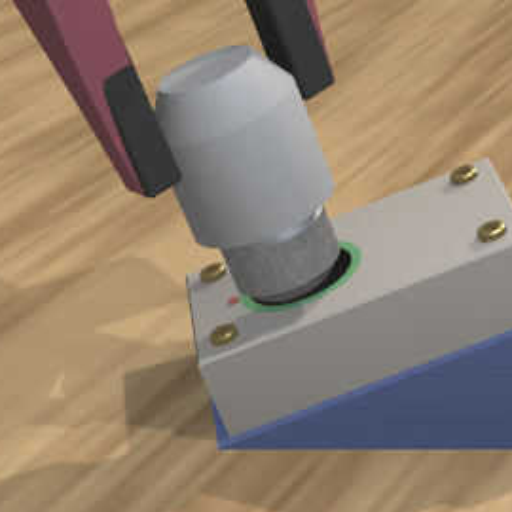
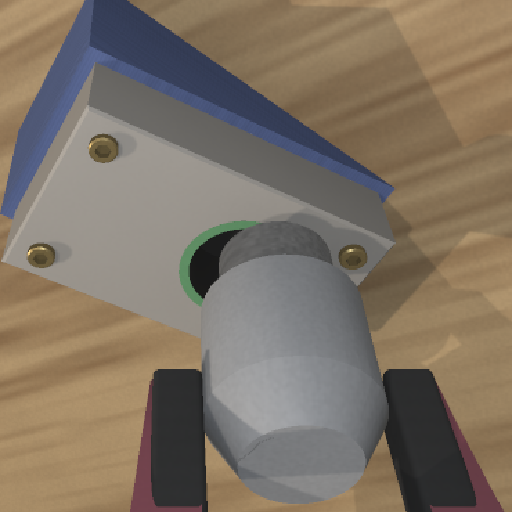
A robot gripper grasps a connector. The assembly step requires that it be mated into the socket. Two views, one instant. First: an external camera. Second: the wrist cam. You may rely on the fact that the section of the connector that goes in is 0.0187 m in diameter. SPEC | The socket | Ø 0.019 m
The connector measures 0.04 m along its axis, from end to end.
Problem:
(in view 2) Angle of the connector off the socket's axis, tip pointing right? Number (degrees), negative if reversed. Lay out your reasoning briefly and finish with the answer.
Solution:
Tip at [273, 253]
30 mm back along its center line: [292, 402]
If it were straight, that would be at [295, 398]
The difference has a component of 2.9 px left
At about 7.32 px/mm, that's 2.9 / 7.32 = 0.4 mm
Its rear end leans asin(0.4 / 30) = 1° that way, so its tip points right
=> 1

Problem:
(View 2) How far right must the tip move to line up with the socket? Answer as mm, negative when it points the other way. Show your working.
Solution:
Tip at [273, 253], socket at [242, 271]
Gap along the axis ≈ 3.5 mm
Pushed straight in, it lands at [271, 239]
Its miss has a component of 32.8 px right
Scale that way ≈ 5.73 px/mm
Offset = 32.8 / 5.73 = 5.7 mm
=> -5.7

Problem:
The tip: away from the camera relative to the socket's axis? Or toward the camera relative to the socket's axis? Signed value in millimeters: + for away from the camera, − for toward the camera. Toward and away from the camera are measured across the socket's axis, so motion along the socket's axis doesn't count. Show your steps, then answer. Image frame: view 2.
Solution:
View 2: tip at [273, 253], socket at [242, 271]
View 1: tip at [293, 281], socket at [300, 275]
Let g be the gap along the axis, d the offset away from view 2's camera, and s the offset to the right in view 2
s ≈ 5.7 mm
In view 2 it looks -2.5 mm out along the axis: 0.67 g + 0.74 d - 0.02 s = -2.5
In view 1 it looks -0.4 mm out along the axis: 0.91 g + 0.35 d - 0.23 s = -0.4
Solving: g = 3.4 mm, d = -6.3 mm
=> -6.3
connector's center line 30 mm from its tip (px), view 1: [227, 123]
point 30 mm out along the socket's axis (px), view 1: [237, 123]
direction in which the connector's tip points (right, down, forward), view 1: [0.36, 0.81, 0.47]
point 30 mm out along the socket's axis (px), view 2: [256, 411]
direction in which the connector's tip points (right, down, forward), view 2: [0.02, -0.53, 0.85]
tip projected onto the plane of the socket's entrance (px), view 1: [301, 298]
